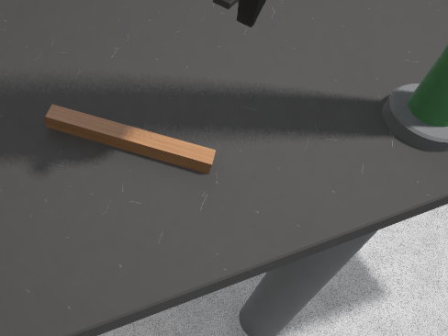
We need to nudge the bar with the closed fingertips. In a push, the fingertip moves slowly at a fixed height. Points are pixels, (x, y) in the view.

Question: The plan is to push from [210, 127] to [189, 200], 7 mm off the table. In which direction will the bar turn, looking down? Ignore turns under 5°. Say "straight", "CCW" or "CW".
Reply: CW
